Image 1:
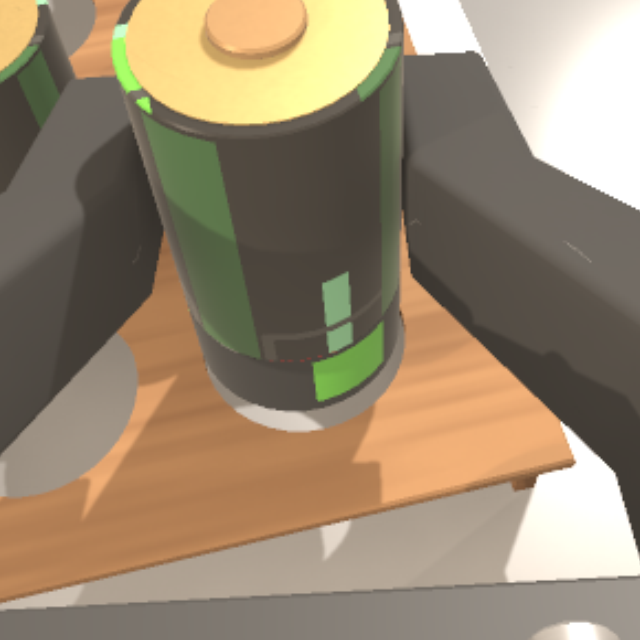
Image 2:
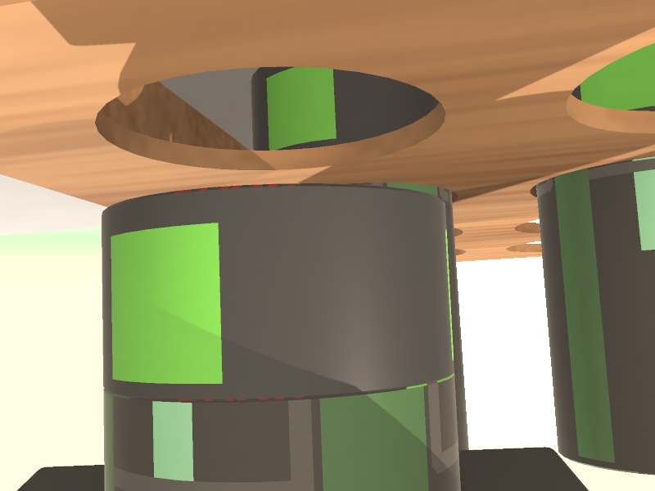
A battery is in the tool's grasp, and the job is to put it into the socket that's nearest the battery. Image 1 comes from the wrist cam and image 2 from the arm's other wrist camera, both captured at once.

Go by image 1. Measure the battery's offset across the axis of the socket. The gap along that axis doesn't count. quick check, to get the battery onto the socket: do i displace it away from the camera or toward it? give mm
away from the camera, 1.5 mm
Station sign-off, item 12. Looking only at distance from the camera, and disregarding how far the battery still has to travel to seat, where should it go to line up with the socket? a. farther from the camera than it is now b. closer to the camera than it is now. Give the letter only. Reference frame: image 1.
a
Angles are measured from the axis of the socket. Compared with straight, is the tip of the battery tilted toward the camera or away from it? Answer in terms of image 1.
The tip is tilted 1.9° toward the camera.
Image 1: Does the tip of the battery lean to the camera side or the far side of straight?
It leans to the camera side, by 1.9°.
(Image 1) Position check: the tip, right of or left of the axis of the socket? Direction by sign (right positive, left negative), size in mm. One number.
-0.3
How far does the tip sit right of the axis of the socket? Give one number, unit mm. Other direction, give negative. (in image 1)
-0.3
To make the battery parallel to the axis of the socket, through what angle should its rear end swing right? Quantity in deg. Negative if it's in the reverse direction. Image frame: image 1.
-0.7
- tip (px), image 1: (298, 320)
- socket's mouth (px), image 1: (303, 335)
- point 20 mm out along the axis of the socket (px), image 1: (290, 254)
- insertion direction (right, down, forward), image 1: [0.06, 0.59, 0.81]
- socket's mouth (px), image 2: (274, 131)
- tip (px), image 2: (276, 210)
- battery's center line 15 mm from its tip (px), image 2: (283, 405)
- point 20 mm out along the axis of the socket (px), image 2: (283, 380)
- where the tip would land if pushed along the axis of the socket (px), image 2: (273, 125)
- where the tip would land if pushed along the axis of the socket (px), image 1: (302, 345)
